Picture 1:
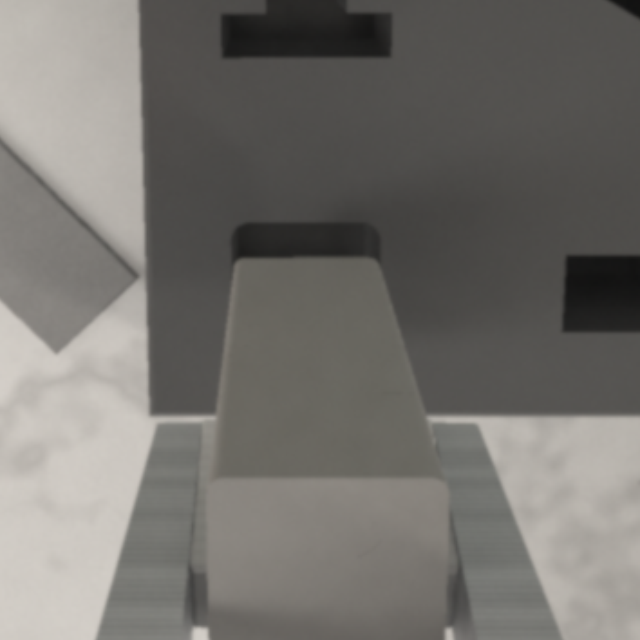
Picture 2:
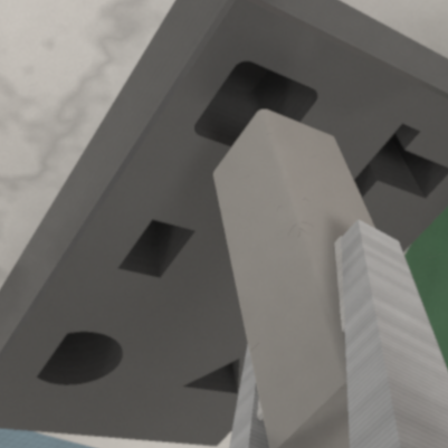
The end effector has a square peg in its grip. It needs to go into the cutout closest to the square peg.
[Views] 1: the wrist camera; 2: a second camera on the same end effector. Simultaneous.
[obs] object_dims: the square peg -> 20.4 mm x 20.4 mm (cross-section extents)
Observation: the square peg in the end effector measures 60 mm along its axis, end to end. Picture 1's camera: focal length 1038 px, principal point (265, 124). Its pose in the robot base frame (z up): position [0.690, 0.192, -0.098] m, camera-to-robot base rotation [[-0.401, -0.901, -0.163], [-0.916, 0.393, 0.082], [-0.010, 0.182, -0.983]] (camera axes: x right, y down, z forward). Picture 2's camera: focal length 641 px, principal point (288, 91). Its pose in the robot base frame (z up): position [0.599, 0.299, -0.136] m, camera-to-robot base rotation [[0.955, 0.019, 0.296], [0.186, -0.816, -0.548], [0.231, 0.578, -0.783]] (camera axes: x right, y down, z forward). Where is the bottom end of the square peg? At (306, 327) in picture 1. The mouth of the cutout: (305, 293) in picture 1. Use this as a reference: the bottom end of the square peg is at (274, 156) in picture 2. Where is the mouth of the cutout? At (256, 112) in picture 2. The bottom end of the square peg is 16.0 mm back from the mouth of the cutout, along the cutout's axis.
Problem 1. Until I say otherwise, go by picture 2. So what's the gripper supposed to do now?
It's lined up and straight, so slide it straight in.
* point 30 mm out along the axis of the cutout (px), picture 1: (312, 373)
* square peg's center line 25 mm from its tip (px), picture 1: (312, 406)
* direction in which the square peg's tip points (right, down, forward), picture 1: [0.01, -0.18, 0.98]
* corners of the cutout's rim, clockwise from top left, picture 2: (241, 56), (322, 92), (270, 160), (189, 132)
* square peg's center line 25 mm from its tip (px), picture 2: (303, 244)
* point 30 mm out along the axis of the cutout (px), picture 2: (285, 202)
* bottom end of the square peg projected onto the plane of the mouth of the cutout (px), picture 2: (260, 112)
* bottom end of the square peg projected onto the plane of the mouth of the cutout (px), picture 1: (303, 289)
